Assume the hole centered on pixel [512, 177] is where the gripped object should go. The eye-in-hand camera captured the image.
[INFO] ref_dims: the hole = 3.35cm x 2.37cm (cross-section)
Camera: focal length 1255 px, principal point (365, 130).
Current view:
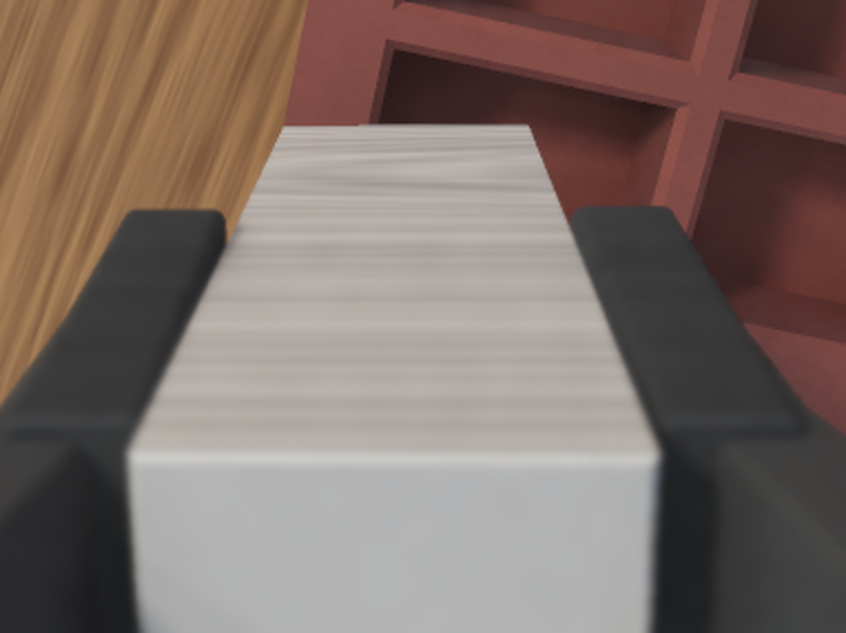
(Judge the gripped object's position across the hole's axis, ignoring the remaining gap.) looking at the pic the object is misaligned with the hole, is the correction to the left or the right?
to the right
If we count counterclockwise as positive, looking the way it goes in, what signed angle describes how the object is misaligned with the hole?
13°
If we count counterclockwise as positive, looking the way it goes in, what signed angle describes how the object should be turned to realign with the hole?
-13°
